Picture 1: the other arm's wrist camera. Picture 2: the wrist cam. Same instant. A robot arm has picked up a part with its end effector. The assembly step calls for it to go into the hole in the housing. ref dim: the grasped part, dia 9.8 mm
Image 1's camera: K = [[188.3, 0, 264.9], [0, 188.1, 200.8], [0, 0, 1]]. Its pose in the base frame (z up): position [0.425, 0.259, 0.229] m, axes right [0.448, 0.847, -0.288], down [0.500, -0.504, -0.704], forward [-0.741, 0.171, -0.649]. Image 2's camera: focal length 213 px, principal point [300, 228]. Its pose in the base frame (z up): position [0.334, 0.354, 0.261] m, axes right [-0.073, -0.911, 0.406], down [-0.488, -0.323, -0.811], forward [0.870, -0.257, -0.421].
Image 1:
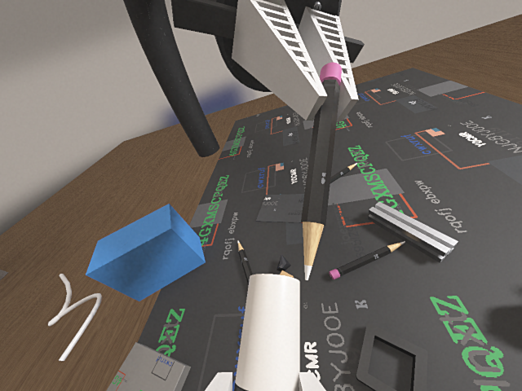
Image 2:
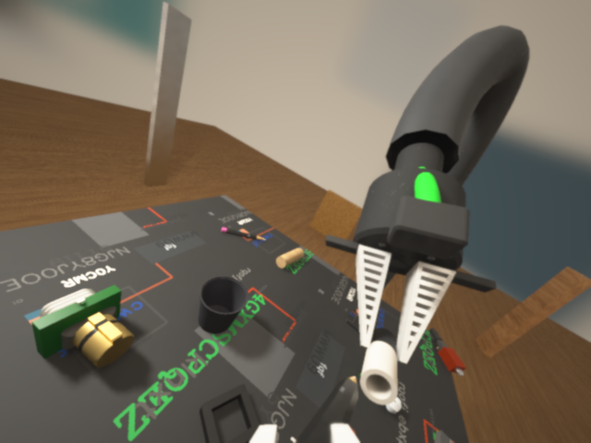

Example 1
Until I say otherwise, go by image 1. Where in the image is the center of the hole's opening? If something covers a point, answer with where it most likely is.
[274, 279]

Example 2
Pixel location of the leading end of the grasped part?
[306, 279]

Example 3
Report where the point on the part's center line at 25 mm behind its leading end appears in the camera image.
[314, 215]

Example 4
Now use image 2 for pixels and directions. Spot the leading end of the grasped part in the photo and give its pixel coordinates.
[354, 377]

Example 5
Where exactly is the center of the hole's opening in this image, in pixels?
[378, 386]

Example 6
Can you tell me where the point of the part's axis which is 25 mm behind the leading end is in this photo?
[347, 391]

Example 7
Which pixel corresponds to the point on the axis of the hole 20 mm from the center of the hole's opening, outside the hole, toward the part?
[375, 417]

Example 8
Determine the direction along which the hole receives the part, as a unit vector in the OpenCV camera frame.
[0.40, -0.02, 0.92]

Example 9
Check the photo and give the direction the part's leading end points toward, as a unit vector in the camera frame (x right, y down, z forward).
[0.35, 0.36, 0.86]

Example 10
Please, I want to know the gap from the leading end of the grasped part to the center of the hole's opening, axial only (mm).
1.4

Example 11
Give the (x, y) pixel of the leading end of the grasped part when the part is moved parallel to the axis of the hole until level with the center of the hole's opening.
[355, 376]

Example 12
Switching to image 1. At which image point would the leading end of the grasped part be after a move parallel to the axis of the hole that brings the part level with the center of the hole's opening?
[306, 283]

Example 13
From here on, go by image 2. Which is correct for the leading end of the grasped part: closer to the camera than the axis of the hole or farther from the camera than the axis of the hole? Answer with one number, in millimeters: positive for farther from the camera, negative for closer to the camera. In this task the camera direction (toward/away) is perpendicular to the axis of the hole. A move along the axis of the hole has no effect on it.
-0.3

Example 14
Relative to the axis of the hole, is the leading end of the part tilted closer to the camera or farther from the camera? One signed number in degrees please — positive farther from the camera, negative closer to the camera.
22
